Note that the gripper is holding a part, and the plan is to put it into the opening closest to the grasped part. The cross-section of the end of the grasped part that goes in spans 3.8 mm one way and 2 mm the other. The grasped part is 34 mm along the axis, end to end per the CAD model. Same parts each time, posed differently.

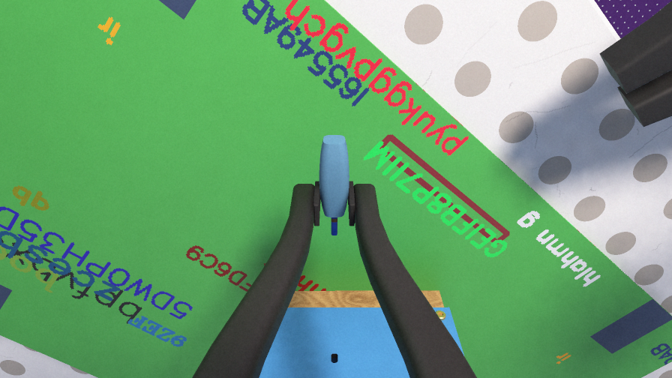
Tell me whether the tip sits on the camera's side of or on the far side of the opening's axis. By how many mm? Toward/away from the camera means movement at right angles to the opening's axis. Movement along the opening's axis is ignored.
0 mm

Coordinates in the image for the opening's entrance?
(334, 358)

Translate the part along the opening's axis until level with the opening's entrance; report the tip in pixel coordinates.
(334, 358)

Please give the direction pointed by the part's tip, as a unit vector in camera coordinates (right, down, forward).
[0.00, 0.86, 0.51]

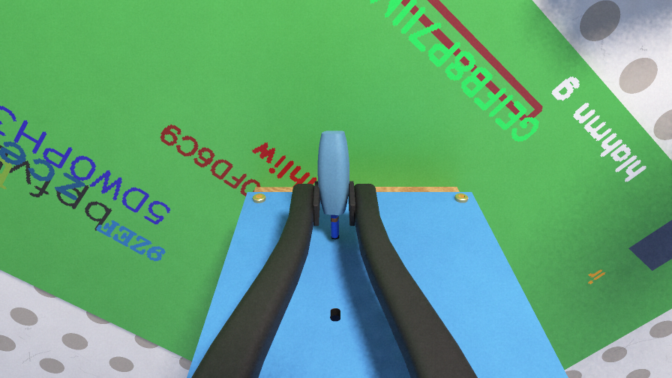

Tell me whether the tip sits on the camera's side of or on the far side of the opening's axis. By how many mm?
4 mm to the camera's side

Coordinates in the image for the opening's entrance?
(335, 235)

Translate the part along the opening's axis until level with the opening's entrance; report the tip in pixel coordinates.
(335, 241)

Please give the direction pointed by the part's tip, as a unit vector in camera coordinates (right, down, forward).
[0.02, 0.96, 0.27]

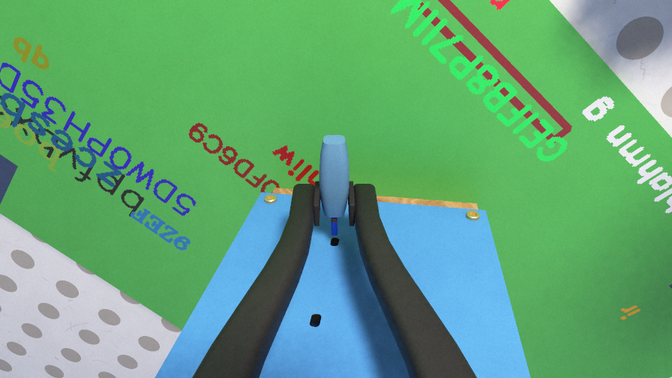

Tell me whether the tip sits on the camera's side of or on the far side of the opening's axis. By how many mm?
0 mm

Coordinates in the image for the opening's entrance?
(334, 241)

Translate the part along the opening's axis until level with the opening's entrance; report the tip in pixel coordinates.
(334, 241)

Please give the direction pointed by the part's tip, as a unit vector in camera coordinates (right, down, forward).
[0.00, 0.86, 0.51]
